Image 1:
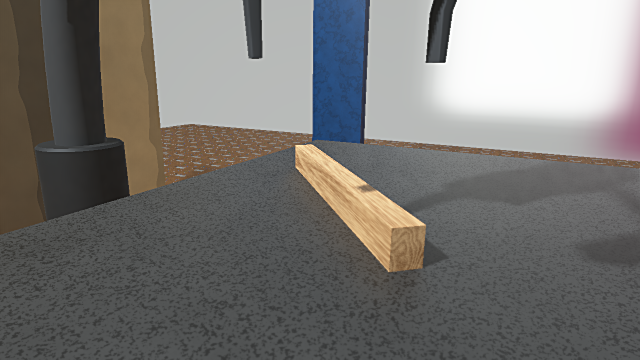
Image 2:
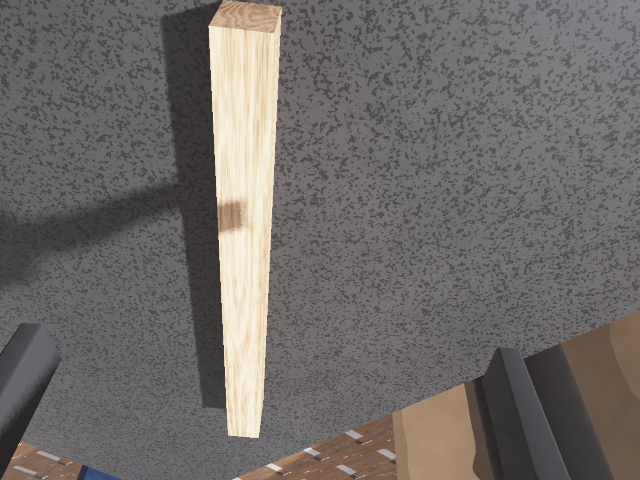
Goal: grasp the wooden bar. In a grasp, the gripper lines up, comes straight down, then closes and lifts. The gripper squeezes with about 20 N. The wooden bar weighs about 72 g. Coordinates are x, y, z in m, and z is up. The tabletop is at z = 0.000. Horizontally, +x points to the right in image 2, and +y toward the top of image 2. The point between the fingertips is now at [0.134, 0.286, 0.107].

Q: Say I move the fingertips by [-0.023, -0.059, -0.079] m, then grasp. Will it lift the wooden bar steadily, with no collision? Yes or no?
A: No
